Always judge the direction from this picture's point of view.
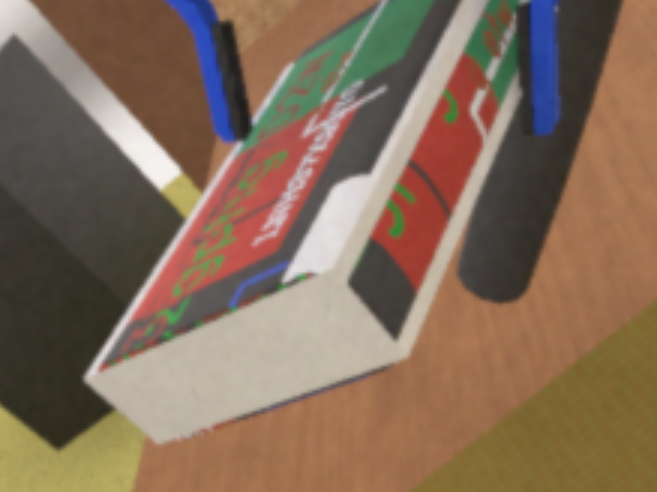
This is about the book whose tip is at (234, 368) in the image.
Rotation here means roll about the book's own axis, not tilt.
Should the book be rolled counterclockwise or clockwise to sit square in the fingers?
clockwise
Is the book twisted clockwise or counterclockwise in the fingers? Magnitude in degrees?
25 degrees counterclockwise
